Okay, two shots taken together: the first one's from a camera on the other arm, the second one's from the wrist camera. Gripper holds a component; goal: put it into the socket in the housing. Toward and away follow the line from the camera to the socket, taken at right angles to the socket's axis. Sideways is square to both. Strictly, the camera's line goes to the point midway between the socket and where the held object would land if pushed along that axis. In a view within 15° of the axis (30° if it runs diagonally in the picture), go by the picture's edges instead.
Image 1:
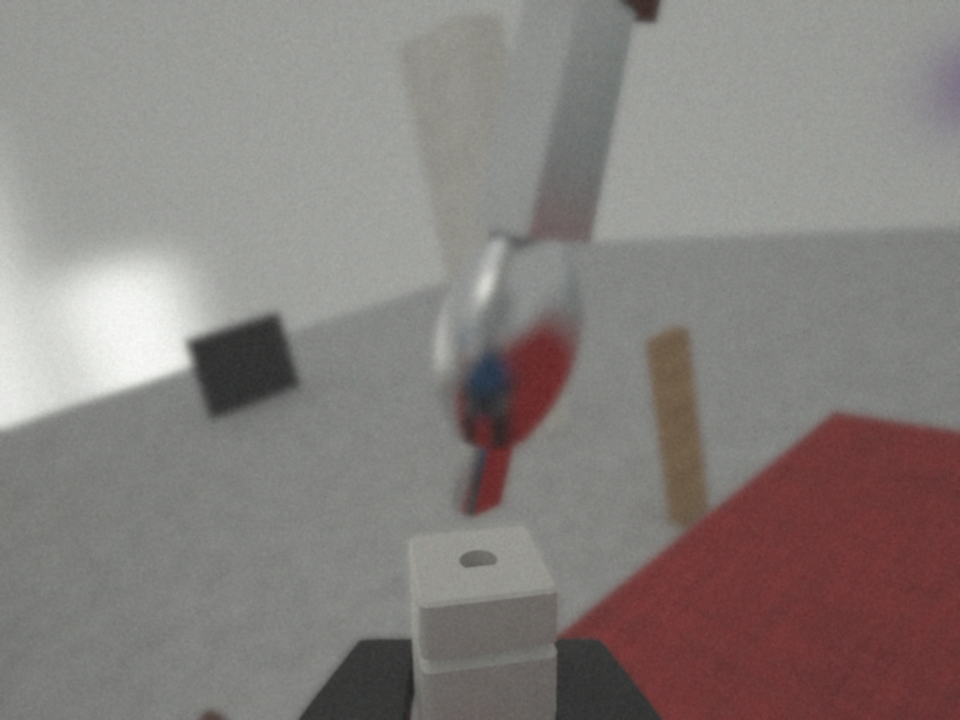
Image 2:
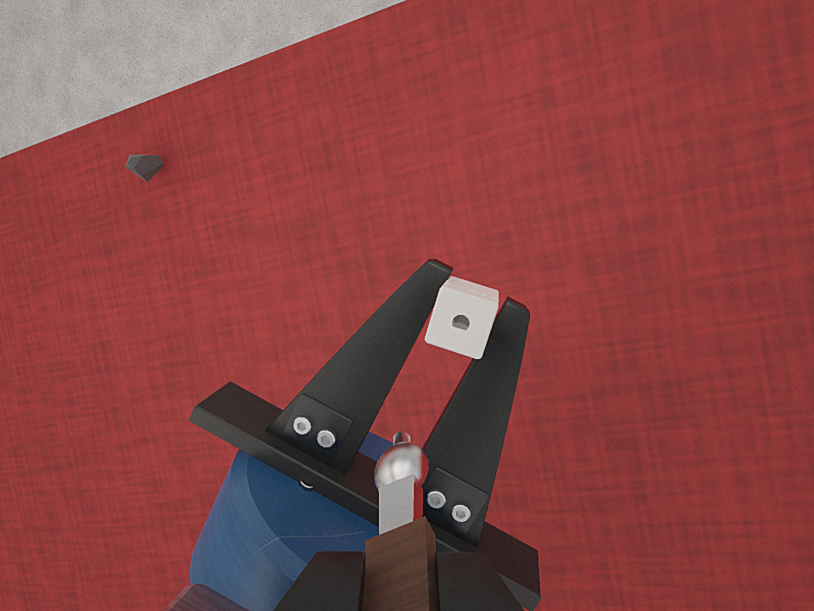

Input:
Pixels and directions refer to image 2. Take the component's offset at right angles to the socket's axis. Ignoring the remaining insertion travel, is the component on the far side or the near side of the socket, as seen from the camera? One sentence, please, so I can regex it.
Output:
It is on the far side.

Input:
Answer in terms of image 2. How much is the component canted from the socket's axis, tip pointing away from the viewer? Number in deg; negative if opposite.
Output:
-3

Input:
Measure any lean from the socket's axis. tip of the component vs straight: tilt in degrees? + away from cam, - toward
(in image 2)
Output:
-3°

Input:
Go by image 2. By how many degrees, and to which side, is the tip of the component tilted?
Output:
11° to the left

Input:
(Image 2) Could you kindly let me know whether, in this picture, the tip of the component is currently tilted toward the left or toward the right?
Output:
The tip is tilted toward the left.

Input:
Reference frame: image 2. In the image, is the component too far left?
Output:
Yes

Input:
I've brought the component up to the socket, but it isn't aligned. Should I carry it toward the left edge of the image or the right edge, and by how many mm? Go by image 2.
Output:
The right edge, 2 mm

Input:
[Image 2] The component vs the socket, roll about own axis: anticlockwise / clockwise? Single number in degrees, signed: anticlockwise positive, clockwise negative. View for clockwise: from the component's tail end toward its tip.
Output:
41
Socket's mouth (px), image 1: [478, 559]
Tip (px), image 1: [475, 505]
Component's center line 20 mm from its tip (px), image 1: [537, 217]
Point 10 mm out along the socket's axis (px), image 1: [477, 477]
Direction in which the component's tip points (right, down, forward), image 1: [-0.19, 0.94, 0.27]
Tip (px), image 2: [401, 438]
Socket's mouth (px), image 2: [460, 323]
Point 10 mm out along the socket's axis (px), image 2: [457, 331]
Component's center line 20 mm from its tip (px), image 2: [401, 492]
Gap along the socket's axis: 19 mm
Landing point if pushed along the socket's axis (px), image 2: [414, 409]
